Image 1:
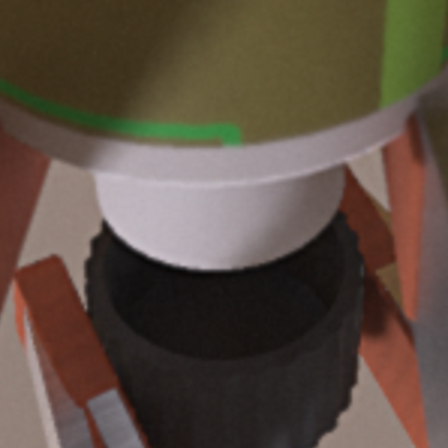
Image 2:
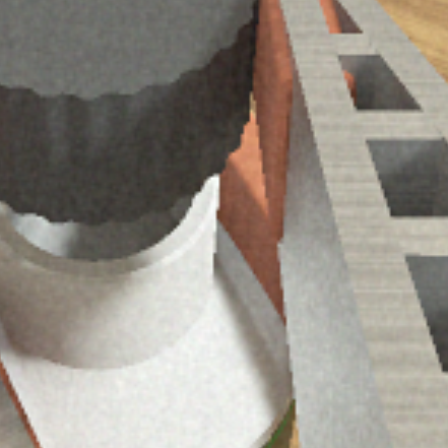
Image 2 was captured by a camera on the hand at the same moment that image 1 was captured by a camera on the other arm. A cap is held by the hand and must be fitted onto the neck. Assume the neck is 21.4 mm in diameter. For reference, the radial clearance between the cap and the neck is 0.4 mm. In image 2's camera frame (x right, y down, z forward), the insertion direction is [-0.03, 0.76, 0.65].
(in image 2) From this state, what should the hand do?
It's lined up and straight, so guide it straight on.
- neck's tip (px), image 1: (220,179)
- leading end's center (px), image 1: (224,261)
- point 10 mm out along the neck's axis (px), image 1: (224,259)
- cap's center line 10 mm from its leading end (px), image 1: (227,332)
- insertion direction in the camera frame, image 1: [0.00, -0.81, -0.59]
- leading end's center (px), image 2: (94,95)
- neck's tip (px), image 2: (98,176)
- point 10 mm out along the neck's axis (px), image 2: (95,100)
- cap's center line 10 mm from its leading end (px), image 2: (91,8)
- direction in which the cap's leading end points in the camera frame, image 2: [-0.03, 0.76, 0.65]
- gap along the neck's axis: 10.5 mm
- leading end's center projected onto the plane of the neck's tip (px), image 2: (97,175)
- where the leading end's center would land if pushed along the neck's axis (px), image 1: (221,177)
